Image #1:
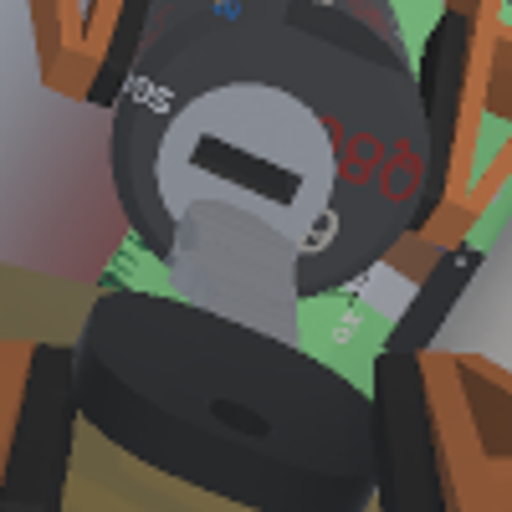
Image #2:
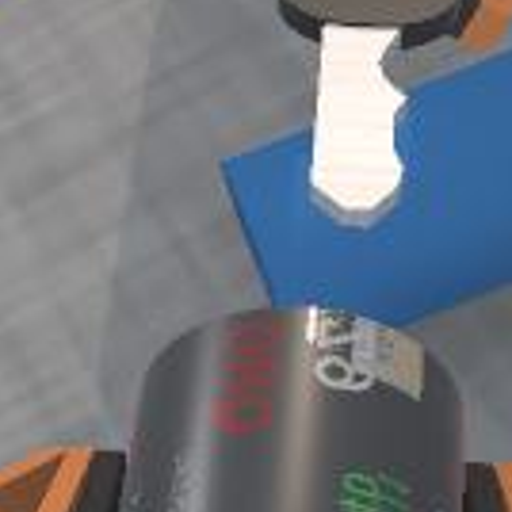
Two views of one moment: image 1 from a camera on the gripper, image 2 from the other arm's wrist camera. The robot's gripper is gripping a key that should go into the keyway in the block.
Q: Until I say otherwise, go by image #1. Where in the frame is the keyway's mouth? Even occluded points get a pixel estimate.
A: (245, 169)
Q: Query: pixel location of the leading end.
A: (232, 220)
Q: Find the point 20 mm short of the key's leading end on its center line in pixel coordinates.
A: (230, 314)
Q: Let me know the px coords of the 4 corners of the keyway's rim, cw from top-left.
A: (202, 131), (304, 177), (288, 207), (187, 162)
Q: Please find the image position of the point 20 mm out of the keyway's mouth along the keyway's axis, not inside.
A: (246, 246)
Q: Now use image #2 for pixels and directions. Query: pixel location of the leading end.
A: (356, 217)
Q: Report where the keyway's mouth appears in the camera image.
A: (318, 417)
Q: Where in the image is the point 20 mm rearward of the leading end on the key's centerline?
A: (364, 73)
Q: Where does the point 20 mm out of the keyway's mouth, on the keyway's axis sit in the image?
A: (332, 243)
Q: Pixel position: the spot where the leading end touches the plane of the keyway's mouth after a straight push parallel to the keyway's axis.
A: (344, 404)
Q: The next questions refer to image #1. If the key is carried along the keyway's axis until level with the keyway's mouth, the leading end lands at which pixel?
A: (232, 140)
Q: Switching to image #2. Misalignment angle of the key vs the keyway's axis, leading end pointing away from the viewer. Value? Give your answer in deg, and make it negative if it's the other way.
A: 0
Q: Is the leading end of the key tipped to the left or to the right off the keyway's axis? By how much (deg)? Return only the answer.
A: 0 deg
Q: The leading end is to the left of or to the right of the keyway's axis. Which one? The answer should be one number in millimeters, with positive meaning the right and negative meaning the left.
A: 2
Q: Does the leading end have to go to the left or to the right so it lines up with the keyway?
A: left
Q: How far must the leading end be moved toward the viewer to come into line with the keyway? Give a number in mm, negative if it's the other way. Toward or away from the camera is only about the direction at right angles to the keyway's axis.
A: -2
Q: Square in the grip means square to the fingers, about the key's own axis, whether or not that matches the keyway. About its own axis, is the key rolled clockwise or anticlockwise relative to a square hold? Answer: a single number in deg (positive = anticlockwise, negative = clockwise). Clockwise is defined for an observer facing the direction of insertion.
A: -22
